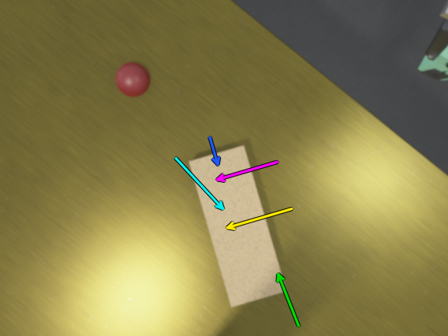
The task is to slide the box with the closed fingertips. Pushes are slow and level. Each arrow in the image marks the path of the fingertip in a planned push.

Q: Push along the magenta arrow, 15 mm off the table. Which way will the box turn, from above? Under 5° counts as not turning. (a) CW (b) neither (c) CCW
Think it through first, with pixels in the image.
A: The push goes from (277, 161) to (217, 179).
In the image, it goes mostly left.
The center of mass is at (237, 224).
The push's line passes above the center of mass.
Pushing left, above the center of mass, turns it counterclockwise.
Answer: c
